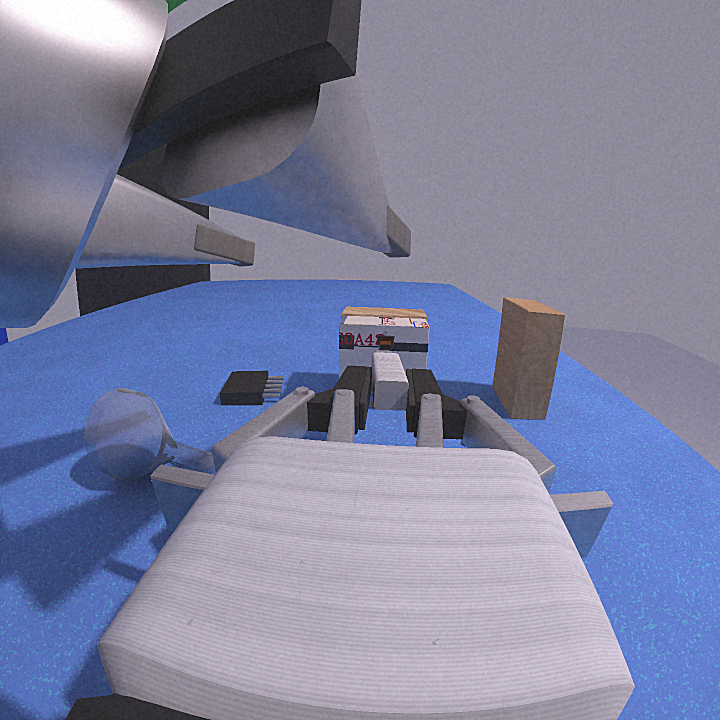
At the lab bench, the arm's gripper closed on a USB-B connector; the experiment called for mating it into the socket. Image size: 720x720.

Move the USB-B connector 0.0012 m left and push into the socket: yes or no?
No. That move goes the wrong way. Tilt the USB-B connector's back end 4° left, pivoting on its tip. Shift the USB-B connector 0.0012 m right. Then guide it straight in.
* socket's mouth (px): (385, 343)
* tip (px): (383, 357)
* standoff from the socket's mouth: 0.0289 m
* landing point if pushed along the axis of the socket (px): (383, 342)
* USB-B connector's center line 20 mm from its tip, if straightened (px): (382, 370)
